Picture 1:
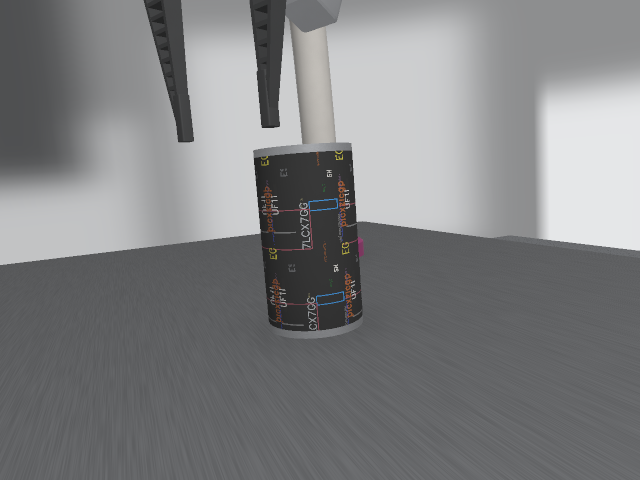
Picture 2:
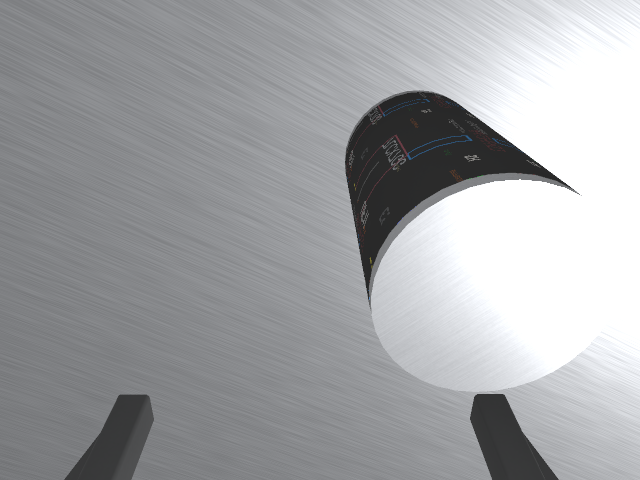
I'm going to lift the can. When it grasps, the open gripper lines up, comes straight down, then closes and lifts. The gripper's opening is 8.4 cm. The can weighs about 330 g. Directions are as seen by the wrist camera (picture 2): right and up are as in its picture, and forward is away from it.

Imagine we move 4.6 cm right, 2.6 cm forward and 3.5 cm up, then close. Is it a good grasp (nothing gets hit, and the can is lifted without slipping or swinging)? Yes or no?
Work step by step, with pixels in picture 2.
Open fingertips: [327, 269] and [592, 270]
Their height above the table: 9.7 cm
Way in: clear.
The fingers overlap it by 2.5 cm from their tips.
Width at the pads: 6.5 cm
Once gripped, the pads press on it about 5° from head-on.
Weight: about 330 g
Center of mass: [441, 208], 0.6 cm horizontally from the middle of where it's gripped
The pads can hold that.
Answer: Yes

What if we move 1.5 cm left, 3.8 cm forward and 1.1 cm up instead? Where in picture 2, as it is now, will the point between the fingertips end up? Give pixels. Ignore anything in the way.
[269, 335]

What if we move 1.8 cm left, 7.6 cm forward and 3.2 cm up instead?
[272, 267]
